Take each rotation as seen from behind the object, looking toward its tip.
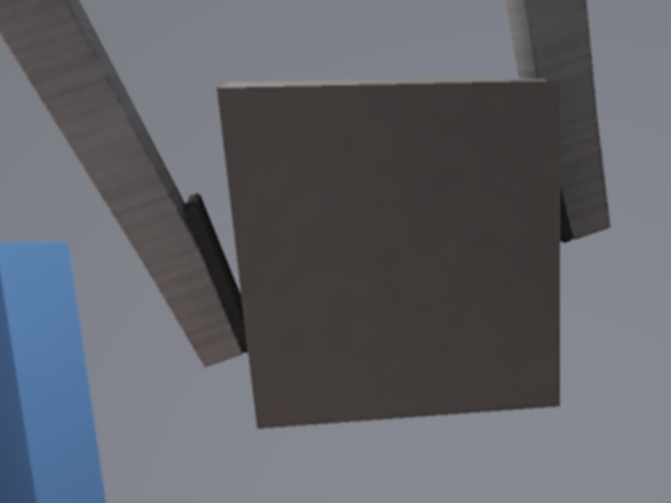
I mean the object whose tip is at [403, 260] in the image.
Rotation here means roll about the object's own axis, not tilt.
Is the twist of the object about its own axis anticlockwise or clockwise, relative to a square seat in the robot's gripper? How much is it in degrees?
Anticlockwise, 16 degrees
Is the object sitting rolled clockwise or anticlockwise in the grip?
Anticlockwise
